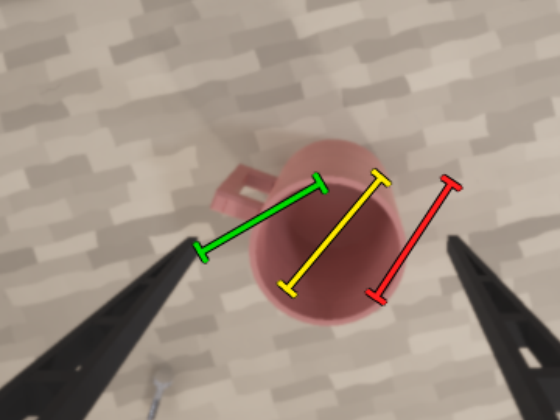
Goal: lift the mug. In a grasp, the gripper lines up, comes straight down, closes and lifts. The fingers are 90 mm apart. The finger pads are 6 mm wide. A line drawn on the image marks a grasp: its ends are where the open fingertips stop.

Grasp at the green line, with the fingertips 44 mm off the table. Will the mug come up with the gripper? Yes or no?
Yes
